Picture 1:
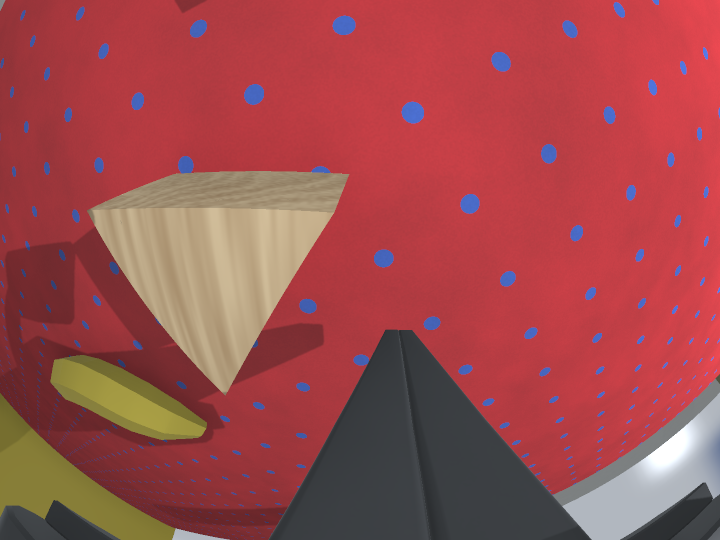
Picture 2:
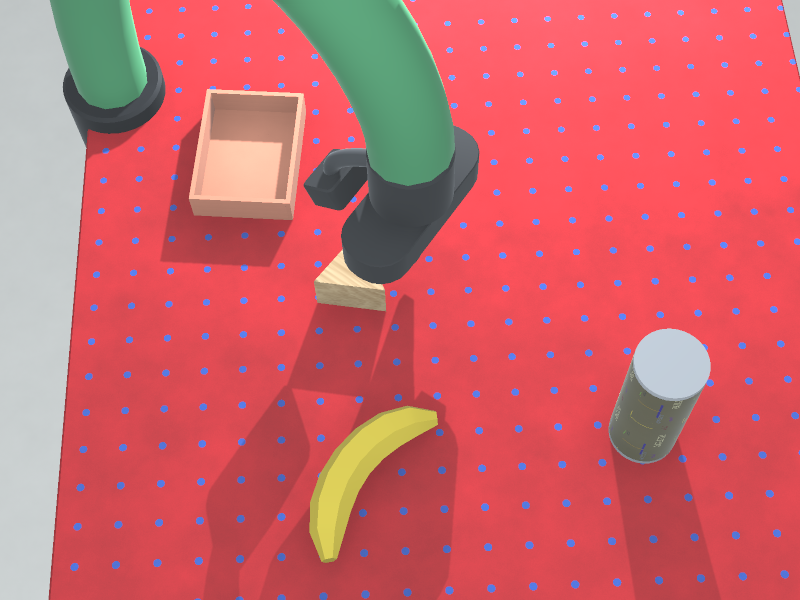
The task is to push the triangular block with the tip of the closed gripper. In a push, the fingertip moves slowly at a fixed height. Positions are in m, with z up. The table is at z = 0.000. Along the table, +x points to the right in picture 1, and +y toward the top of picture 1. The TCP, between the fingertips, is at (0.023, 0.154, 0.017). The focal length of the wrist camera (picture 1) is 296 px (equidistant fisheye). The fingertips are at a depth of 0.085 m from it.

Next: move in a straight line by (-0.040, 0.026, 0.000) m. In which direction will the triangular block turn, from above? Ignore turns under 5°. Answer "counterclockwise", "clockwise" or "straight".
straight

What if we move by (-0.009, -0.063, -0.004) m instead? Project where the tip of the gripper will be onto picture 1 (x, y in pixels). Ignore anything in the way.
(364, 437)

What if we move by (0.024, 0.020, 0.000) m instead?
(489, 283)

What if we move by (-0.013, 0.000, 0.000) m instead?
(354, 339)
